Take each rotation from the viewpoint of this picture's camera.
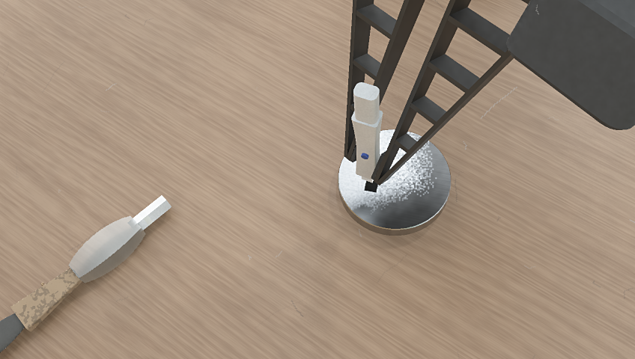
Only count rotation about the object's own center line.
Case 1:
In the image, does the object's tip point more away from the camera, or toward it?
away

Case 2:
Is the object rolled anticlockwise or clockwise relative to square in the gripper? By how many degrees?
anticlockwise, 21.7°

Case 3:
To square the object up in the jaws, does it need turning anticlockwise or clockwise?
clockwise
